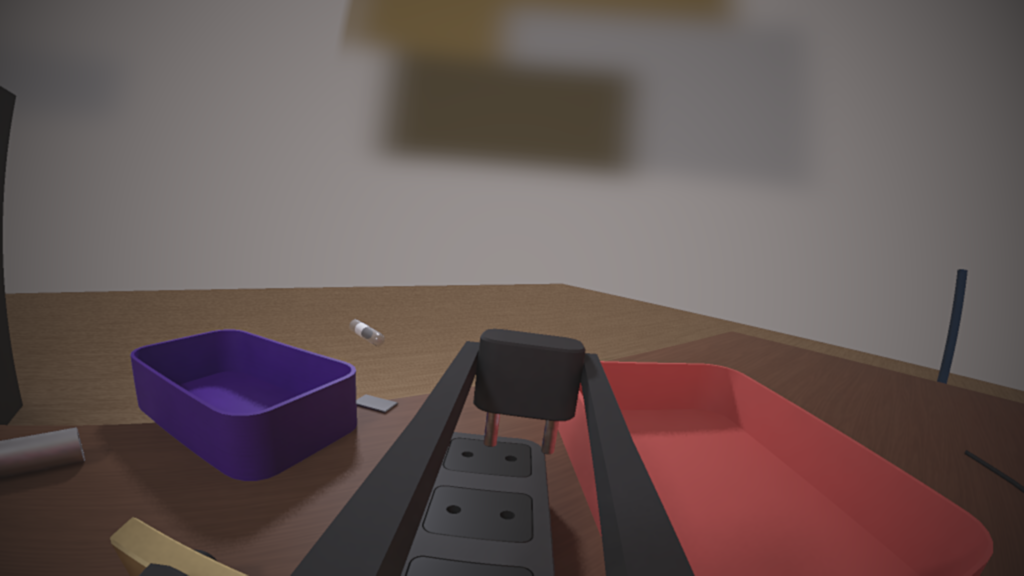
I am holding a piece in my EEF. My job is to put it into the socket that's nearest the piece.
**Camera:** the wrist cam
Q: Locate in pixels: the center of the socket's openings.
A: (480, 512)
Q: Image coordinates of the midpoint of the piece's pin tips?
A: (518, 448)
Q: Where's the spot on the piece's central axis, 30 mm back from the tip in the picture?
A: (530, 362)
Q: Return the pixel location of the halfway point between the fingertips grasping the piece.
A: (530, 356)
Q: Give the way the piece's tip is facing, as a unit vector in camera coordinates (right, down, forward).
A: [-0.12, 0.99, 0.09]
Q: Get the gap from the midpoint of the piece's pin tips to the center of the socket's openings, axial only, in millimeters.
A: 27.6 mm
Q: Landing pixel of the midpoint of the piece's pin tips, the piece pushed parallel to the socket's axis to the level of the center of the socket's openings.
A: (511, 514)
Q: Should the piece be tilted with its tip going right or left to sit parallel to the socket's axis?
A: right
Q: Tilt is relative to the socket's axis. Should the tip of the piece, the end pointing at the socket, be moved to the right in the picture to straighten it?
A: Yes
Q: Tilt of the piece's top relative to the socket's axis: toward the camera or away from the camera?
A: away
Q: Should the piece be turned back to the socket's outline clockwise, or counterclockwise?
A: counterclockwise
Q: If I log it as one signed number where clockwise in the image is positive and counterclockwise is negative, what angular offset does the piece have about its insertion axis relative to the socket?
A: 3°
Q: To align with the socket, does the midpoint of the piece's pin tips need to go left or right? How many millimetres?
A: left, 10.9 mm
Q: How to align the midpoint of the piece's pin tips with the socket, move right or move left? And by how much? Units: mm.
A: left, 10.9 mm
